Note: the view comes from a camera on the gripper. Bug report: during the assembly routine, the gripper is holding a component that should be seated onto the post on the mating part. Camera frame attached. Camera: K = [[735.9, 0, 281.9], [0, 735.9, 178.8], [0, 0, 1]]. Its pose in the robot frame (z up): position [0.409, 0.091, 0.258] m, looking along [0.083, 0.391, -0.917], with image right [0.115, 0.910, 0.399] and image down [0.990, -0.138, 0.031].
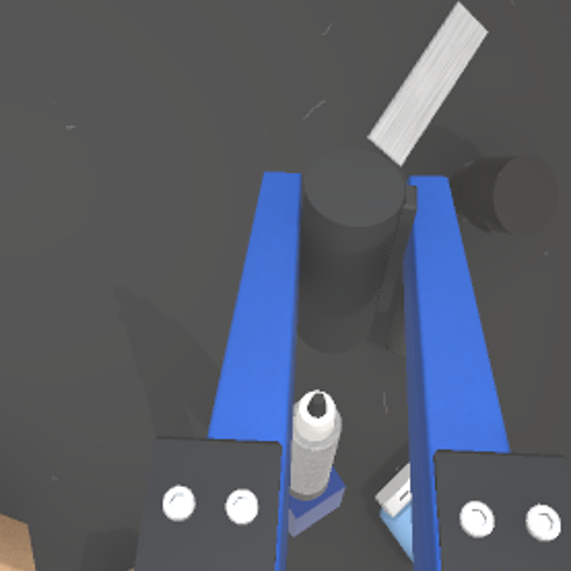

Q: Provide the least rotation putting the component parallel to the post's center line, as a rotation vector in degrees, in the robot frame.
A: [0, 0, 0]
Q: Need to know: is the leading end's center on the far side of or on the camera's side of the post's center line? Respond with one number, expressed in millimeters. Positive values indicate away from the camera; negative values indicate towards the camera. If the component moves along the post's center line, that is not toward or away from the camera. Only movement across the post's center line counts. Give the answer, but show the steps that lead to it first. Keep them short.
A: Leading end at (331,318), post at (318,398)
Gap along the axis ≈ 65.0 mm
Pushed straight on, it lands at (312,430)
Its miss has a component of 32.9 px towards the camera
Scale that way ≈ 3.42 px/mm
Offset = 32.9 / 3.42 = 9.6 mm
=> -9.6
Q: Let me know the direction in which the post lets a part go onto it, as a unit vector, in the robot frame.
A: [0.68, 0.19, -0.71]
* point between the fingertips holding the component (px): (353,193)
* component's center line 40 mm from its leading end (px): (351,204)
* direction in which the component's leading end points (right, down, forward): [-0.03, 0.63, 0.78]
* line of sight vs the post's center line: 23 degrees
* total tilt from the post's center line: 0 degrees
